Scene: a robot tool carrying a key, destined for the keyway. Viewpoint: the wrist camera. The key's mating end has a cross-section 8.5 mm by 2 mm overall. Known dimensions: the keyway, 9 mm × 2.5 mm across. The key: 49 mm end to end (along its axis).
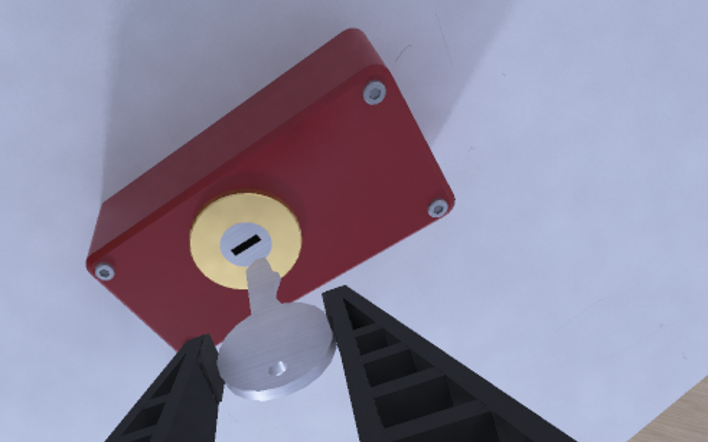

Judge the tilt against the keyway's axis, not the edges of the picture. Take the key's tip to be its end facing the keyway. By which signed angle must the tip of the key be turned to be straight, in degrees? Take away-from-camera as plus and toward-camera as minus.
-2°
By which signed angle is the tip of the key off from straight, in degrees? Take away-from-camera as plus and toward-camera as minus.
+2°
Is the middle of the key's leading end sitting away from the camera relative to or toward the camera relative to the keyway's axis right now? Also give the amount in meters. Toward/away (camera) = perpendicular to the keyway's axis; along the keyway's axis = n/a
toward, 0.0020 m
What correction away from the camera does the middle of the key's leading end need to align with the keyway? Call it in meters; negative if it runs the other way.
+0.0020
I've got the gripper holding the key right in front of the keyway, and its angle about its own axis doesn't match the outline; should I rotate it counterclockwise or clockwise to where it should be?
Rotate it 14° counterclockwise.
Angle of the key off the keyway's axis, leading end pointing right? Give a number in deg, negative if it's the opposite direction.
-2
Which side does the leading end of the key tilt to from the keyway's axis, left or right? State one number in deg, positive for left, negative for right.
+2
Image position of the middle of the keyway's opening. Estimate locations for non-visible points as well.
(245, 245)
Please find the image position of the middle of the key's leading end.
(261, 261)
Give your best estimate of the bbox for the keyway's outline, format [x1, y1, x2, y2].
[230, 233, 261, 256]
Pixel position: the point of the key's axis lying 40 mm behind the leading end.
(278, 363)
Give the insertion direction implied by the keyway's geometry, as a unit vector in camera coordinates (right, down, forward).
[-0.08, -0.66, 0.75]
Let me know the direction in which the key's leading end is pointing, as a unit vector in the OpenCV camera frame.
[-0.10, -0.64, 0.76]
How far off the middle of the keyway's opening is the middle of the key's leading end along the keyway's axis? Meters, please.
0.0116 m
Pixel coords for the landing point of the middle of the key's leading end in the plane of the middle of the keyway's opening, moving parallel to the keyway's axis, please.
(258, 237)
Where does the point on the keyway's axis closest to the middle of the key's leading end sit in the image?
(247, 268)
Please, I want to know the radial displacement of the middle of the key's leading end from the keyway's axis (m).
0.0042 m
